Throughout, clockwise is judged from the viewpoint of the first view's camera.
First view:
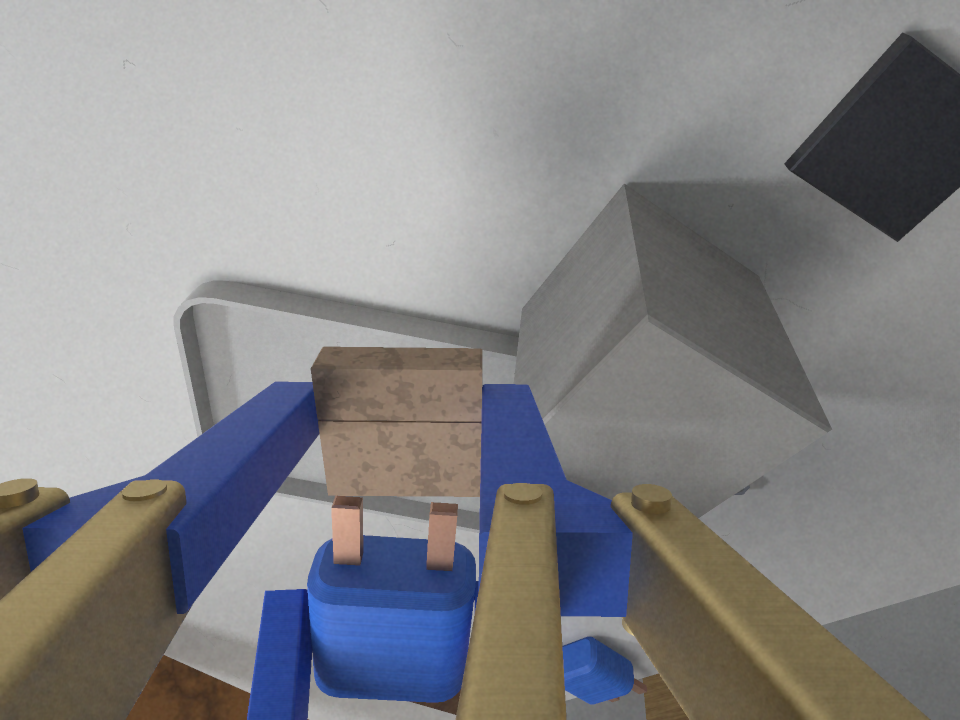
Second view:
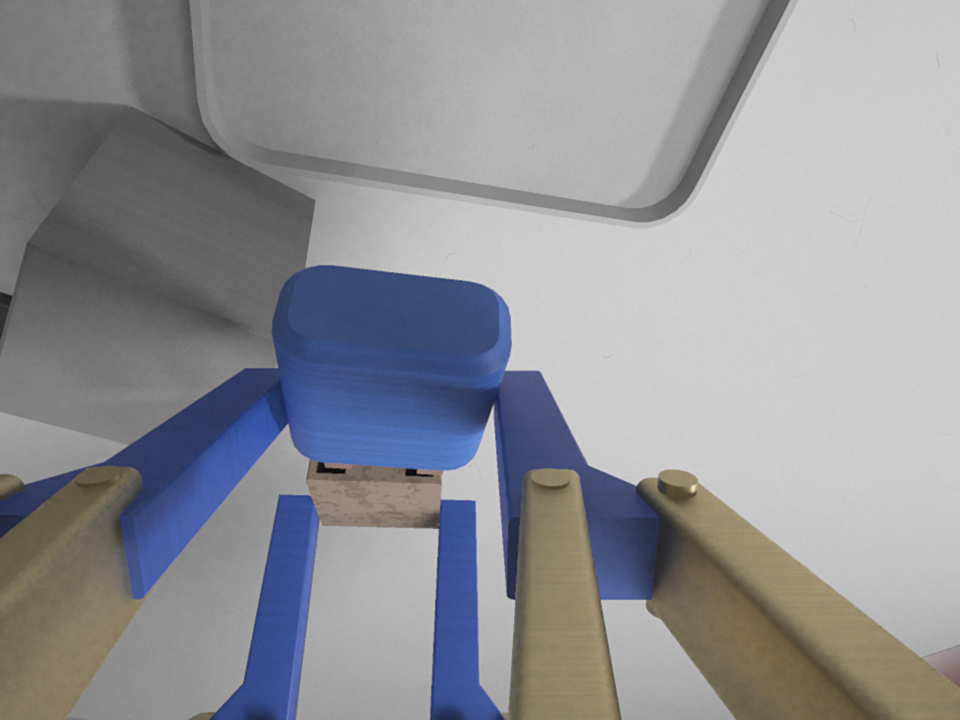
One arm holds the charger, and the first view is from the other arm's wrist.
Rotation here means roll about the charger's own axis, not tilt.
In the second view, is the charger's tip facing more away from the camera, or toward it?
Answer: Away
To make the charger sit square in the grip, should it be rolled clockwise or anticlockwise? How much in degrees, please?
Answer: 0°
